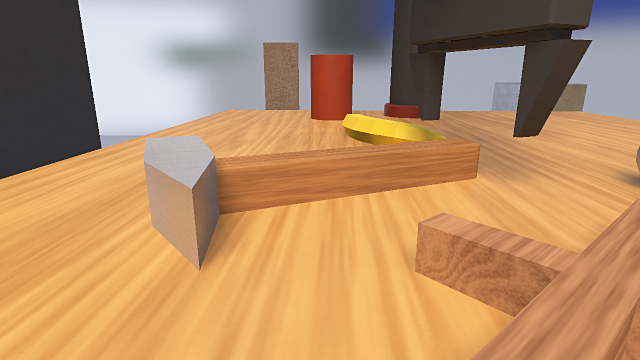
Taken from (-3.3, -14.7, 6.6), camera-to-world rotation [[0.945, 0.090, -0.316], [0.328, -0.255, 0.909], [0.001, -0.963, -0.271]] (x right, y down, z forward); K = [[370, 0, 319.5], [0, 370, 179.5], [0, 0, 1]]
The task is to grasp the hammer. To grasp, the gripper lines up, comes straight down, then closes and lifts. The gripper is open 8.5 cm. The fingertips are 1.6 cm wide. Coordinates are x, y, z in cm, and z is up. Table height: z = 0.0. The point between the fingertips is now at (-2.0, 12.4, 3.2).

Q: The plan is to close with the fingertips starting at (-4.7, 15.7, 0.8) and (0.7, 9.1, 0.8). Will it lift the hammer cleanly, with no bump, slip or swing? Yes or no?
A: No
